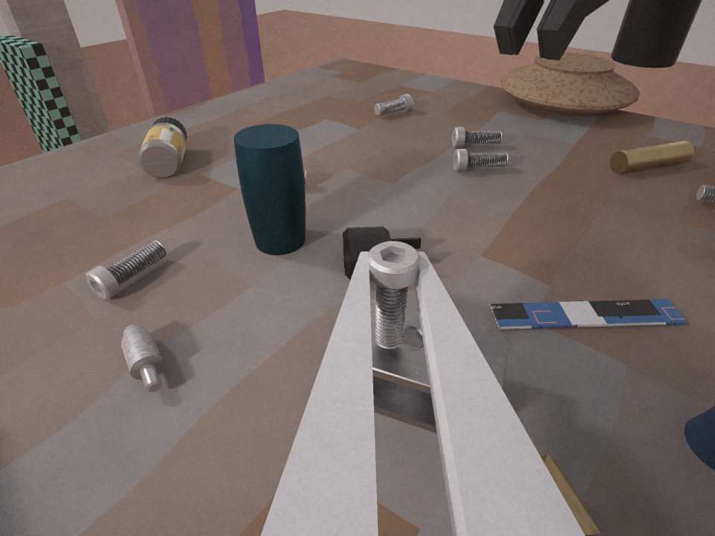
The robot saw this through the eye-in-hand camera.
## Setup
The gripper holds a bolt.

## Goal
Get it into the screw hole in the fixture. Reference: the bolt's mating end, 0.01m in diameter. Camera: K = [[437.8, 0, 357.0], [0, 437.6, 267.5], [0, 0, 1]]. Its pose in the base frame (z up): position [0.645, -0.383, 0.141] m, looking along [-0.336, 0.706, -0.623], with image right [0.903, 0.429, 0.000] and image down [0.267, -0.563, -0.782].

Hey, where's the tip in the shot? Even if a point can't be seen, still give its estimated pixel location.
[388, 338]

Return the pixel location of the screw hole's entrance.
[409, 338]

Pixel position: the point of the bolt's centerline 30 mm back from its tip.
[393, 270]

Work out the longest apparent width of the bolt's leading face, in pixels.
28 px

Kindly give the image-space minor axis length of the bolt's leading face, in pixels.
21 px

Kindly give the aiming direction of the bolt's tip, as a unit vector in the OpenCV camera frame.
[0.00, 0.78, 0.62]

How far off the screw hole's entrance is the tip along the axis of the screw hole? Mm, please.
4 mm

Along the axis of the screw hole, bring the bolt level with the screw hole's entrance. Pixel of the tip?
[388, 346]

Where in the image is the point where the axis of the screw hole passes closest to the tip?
[409, 330]

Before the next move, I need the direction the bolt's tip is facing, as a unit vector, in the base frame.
[0.00, 0.00, -1.00]

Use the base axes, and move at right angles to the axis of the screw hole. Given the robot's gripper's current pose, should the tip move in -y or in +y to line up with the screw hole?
+y

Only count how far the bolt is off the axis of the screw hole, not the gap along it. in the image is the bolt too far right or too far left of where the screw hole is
too far left

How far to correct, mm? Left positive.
-7 mm

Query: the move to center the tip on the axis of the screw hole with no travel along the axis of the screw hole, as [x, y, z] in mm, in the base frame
[5.2, 6.8, 0.0]

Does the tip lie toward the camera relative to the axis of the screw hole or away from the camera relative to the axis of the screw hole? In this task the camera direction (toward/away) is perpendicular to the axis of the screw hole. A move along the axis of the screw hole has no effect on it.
Toward
